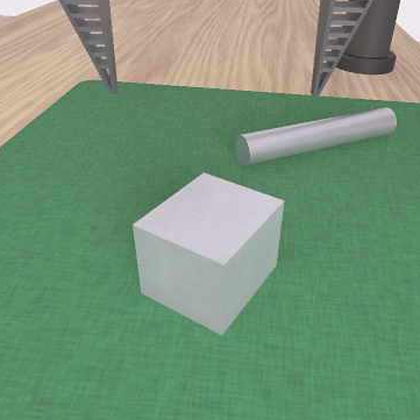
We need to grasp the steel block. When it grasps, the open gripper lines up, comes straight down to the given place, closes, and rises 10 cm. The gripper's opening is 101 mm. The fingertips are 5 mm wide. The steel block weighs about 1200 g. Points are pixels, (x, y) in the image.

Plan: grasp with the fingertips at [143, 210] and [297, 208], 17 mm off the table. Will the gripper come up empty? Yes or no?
Yes
